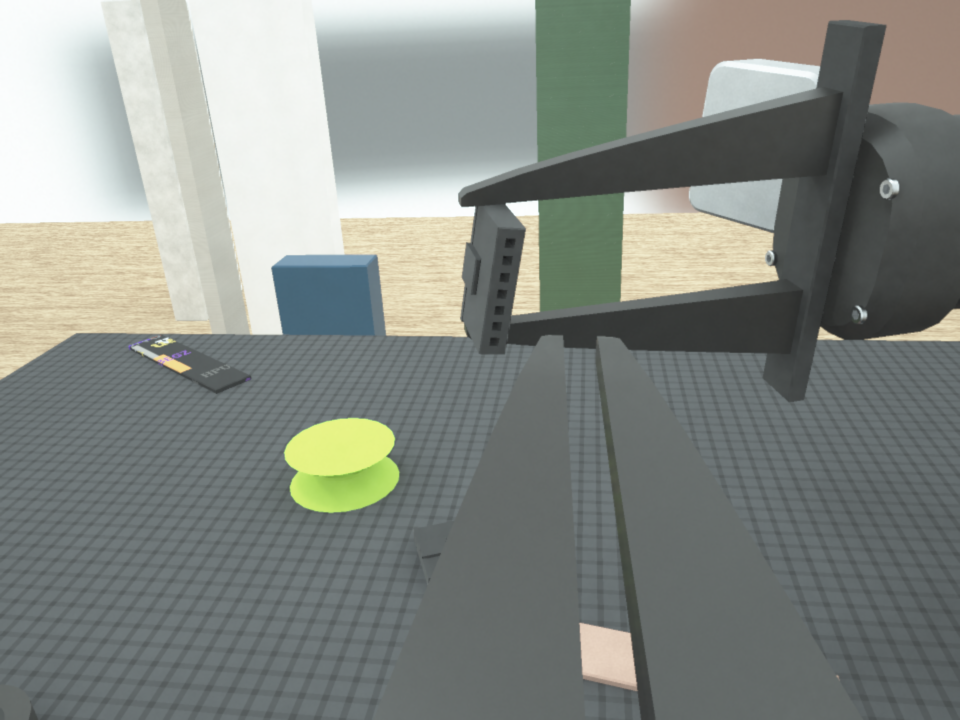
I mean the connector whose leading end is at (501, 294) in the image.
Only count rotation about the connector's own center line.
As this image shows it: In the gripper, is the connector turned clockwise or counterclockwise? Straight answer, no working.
clockwise

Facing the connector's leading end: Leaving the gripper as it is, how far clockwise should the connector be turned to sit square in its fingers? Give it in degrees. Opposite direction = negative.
-10

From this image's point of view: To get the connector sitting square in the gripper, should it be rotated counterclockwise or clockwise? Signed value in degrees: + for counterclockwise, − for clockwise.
10
